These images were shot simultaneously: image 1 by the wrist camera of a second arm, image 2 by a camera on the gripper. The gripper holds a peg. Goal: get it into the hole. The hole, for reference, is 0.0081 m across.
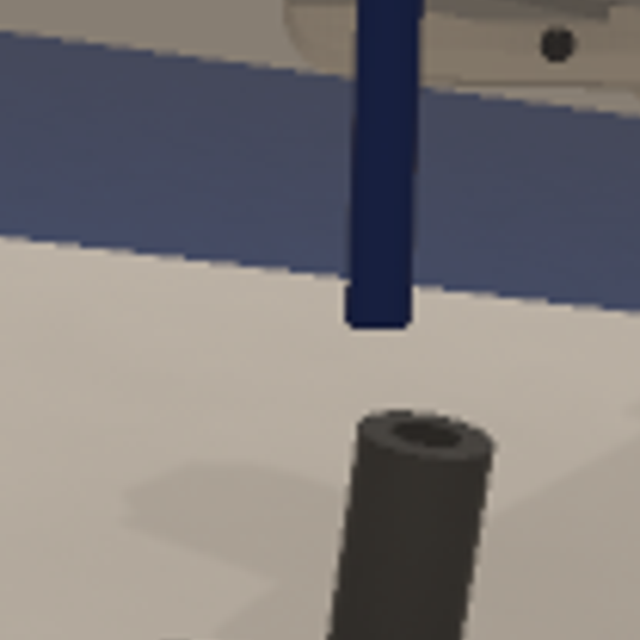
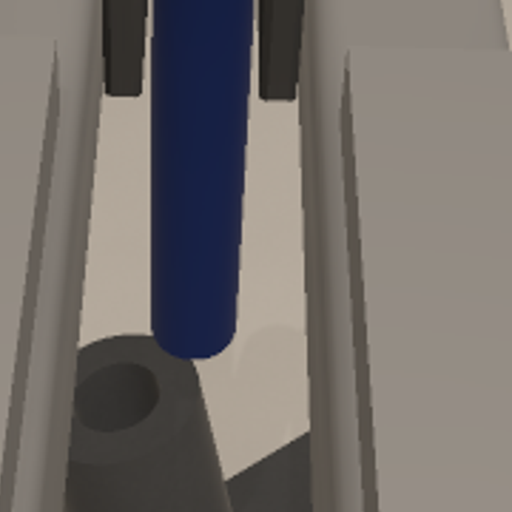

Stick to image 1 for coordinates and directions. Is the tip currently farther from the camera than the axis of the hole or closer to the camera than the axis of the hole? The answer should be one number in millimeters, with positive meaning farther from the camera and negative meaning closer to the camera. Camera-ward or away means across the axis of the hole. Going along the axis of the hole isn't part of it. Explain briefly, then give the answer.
Image 1: tip at (377, 328), hole at (426, 434)
Image 2: tip at (193, 328), hole at (116, 396)
Let g be the gap along the axis, d the offset away from image 1's camera, and s the offset to the right in image 1
s ≈ -7.1 mm
In image 1 it looks 10.6 mm out along the axis: 0.95 g + 0.31 d = 10.6
In image 2 it looks 3.4 mm out along the axis: 0.71 g - 0.7 d - 0.11 s = 3.4
Solving: g = 9.3 mm, d = 5.7 mm
So: +5.7
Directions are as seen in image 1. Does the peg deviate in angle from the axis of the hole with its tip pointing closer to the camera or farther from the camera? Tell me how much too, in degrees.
closer, 14 degrees
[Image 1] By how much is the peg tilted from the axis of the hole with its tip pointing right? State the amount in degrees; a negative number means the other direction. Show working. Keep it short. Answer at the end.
Tip at (377, 328)
30 mm back along its center line: (388, 51)
If it were straight, that would be at (416, 58)
The difference has a component of 30.6 px left
At about 9.25 px/mm, that's 30.6 / 9.25 = 3.3 mm
Its top leans asin(3.3 / 30) = 6° that way, so its tip points right
So: +6
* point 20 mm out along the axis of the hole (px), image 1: (453, 258)
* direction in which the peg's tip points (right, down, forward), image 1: [-0.04, 0.99, 0.13]
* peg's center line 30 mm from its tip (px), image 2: (200, 83)
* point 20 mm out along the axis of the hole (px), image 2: (68, 228)
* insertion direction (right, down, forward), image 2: [0.18, 0.86, 0.48]
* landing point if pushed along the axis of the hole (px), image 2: (212, 405)
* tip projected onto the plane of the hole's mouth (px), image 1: (366, 408)
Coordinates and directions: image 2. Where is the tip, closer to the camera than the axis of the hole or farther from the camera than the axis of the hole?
closer
